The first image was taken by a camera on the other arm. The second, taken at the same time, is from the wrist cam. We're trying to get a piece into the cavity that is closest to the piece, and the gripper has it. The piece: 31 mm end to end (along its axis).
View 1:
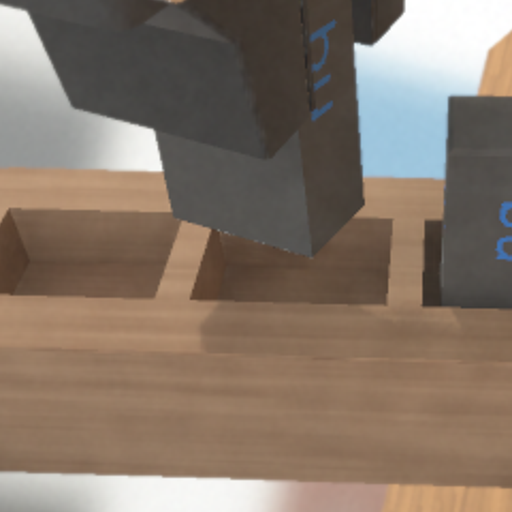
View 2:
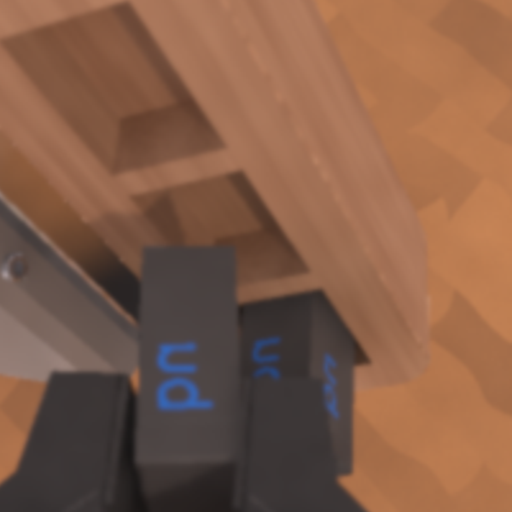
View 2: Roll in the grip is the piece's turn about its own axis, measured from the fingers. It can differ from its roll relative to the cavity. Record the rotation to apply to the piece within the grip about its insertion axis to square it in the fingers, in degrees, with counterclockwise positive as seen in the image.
+4°

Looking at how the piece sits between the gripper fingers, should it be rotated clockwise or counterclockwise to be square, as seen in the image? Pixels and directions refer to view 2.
Counterclockwise

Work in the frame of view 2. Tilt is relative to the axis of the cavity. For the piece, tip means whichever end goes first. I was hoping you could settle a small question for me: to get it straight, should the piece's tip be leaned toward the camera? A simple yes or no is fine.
Yes

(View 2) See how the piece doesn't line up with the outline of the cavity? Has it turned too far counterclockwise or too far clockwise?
clockwise

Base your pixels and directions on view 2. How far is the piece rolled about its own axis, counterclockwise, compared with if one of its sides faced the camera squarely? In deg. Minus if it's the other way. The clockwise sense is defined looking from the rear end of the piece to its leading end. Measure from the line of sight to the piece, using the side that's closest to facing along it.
2

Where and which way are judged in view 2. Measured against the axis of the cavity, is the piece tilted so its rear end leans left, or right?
right

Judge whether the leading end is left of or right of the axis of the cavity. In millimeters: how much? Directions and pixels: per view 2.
left, 3.7 mm
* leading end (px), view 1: [270, 215]
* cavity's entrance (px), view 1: [296, 257]
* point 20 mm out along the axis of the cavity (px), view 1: [281, 123]
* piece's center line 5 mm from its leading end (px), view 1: [264, 178]
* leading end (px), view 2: [191, 289]
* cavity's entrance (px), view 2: [224, 236]
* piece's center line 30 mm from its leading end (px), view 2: [192, 494]
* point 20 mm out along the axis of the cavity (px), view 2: [213, 364]
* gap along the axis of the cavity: 9.3 mm
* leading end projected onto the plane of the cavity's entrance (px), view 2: [197, 232]
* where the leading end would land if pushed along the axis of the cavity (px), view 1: [277, 273]

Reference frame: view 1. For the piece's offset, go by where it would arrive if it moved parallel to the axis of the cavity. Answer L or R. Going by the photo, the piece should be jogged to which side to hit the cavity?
R

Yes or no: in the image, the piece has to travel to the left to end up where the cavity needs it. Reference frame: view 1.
No
